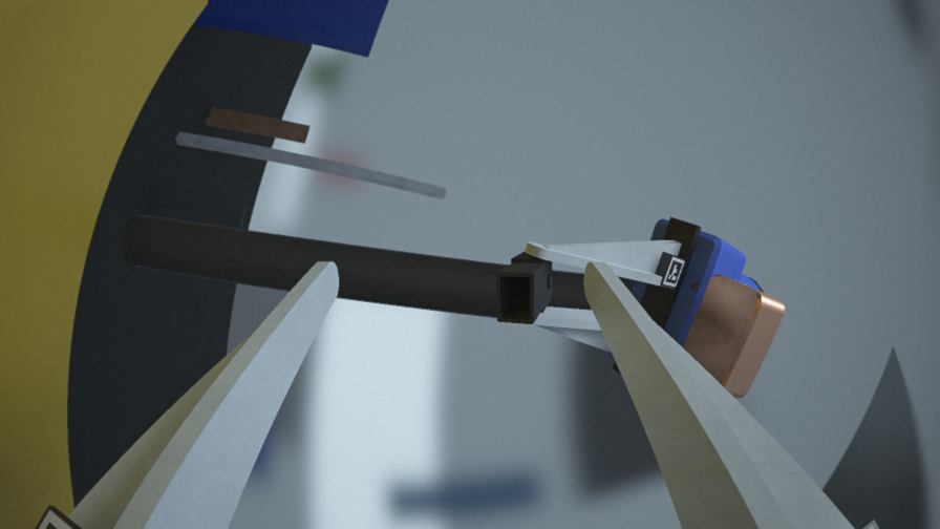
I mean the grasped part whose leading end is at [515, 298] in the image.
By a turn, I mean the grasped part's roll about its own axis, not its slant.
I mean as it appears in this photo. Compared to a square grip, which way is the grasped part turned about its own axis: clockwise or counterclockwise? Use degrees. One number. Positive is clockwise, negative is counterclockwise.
-18
